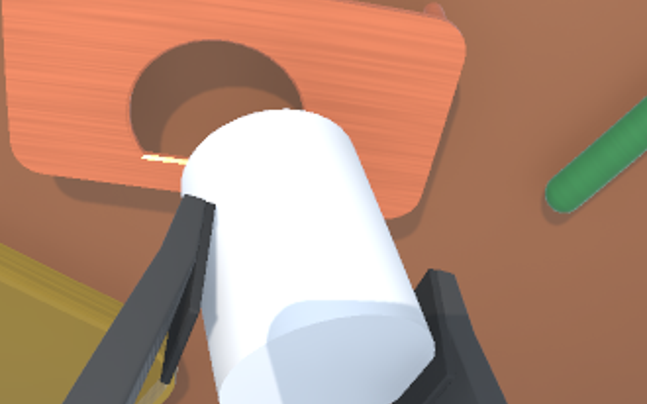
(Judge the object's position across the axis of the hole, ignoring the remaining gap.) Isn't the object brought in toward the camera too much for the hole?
No
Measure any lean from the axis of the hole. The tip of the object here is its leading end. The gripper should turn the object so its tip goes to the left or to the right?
So the tip goes to the right.
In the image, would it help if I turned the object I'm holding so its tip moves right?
Yes
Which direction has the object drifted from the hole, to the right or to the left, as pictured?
It has drifted to the right.
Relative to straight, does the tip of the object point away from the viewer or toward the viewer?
toward
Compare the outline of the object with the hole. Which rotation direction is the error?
Clockwise
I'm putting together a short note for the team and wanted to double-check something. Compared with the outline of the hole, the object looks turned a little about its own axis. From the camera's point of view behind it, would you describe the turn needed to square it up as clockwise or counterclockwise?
Counterclockwise
